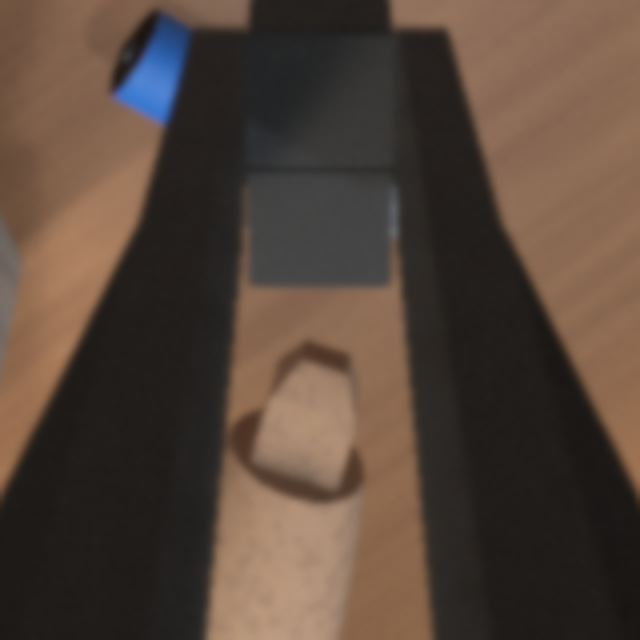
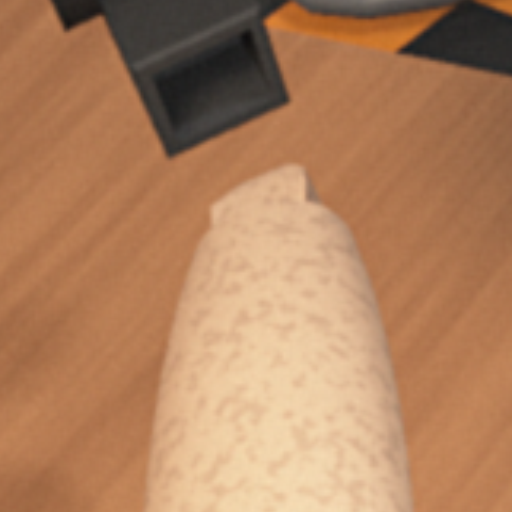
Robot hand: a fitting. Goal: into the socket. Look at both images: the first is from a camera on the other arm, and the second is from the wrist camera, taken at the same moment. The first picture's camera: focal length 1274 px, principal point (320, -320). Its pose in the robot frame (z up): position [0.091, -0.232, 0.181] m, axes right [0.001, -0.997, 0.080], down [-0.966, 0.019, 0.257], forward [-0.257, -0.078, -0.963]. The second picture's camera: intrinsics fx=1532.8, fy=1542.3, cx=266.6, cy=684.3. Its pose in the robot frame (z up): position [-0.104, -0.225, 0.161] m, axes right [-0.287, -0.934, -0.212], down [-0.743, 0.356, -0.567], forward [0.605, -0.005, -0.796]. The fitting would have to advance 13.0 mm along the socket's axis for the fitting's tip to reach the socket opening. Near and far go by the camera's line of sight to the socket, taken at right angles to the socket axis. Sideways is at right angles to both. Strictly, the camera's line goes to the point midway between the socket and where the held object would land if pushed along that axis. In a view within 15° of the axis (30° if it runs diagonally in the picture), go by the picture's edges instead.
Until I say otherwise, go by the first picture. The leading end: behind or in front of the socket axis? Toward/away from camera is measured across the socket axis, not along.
Behind
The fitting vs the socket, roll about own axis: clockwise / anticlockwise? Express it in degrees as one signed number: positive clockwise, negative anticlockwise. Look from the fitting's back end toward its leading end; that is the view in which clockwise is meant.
-7
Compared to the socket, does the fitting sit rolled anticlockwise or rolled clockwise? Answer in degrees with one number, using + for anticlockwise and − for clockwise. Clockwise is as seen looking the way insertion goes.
7
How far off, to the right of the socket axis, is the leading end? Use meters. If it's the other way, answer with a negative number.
0.0006
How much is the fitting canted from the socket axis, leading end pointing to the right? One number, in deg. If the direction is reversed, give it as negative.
15
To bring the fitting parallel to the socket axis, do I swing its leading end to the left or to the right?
Left
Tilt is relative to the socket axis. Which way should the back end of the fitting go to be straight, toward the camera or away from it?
Away from the camera, by 5°.
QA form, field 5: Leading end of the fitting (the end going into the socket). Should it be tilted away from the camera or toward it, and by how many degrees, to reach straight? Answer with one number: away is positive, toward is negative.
-5°
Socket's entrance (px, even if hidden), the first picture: (319, 251)
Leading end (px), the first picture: (326, 356)
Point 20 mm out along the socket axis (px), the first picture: (319, 441)
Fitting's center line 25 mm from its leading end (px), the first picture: (256, 588)
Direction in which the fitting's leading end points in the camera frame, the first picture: [0.26, -0.95, -0.15]
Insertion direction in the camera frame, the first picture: [0.00, -0.97, -0.24]
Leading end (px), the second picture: (272, 189)
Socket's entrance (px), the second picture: (213, 86)
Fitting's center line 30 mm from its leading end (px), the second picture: (275, 434)
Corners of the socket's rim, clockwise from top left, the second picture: (150, 75), (250, 28), (274, 98), (178, 142)
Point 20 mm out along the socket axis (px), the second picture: (281, 216)
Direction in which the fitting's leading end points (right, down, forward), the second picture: [-0.01, -0.76, 0.64]
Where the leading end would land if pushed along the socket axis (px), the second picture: (229, 107)
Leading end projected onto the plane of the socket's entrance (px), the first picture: (327, 233)
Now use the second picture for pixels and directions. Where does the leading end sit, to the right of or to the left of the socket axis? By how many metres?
Right, 0.0003 m
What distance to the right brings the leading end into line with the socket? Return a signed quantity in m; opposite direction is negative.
-0.0003
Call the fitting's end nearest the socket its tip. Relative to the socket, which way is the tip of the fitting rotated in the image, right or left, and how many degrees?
Right, 15 degrees
